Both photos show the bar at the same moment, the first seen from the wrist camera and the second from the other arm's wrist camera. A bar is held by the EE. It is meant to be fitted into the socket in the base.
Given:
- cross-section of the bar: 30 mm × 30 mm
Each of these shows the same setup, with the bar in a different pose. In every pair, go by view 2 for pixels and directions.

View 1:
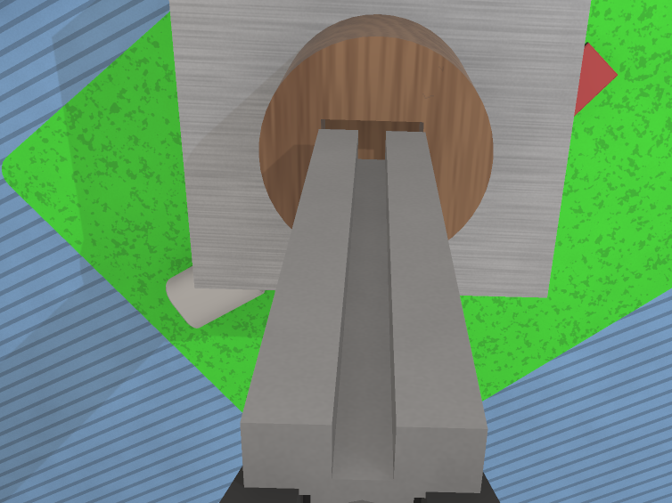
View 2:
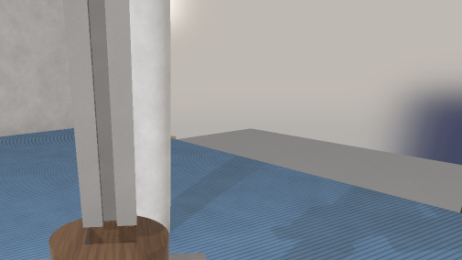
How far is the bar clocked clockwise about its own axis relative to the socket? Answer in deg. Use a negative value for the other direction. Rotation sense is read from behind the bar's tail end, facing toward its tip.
0
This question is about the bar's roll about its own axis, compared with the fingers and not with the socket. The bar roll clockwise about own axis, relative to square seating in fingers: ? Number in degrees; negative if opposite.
0
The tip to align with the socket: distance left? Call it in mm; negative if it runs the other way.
0.0
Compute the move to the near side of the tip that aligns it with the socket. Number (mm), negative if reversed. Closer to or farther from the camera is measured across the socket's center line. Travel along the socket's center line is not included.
0.0

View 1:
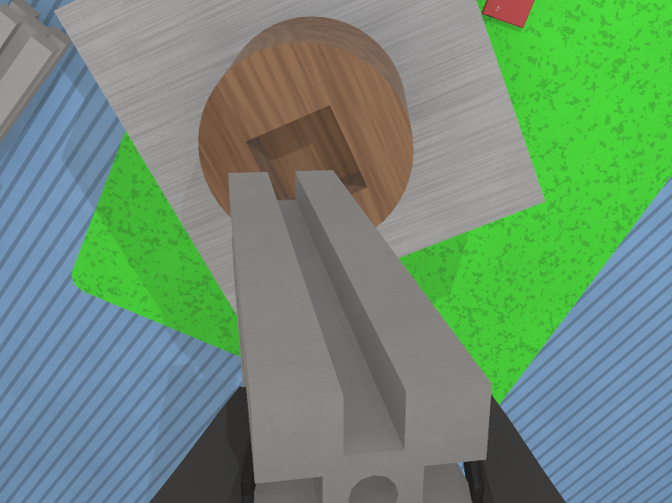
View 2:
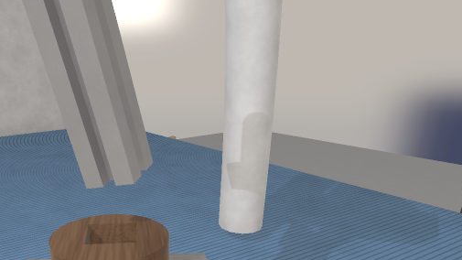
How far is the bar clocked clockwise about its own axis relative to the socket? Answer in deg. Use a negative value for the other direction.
25
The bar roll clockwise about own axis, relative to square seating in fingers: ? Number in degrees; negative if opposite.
-1
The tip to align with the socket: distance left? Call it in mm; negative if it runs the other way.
7.1
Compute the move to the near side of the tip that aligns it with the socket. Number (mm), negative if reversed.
2.9
